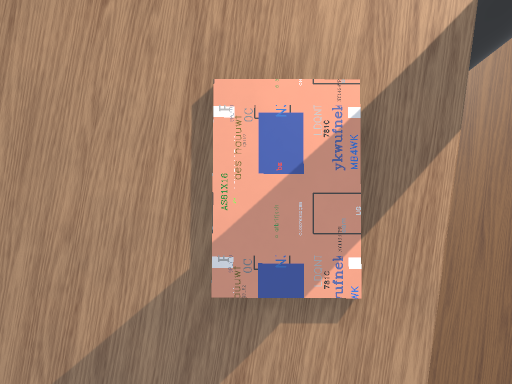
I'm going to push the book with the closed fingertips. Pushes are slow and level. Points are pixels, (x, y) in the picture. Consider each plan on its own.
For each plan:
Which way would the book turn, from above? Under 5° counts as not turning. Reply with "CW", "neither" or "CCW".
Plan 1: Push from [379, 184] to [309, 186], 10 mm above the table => neither
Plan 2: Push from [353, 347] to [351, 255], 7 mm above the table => CCW
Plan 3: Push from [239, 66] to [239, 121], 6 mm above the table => CCW
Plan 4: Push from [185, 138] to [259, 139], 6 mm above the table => CW
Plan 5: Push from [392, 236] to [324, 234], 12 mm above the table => CW
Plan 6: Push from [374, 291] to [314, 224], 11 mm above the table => CW
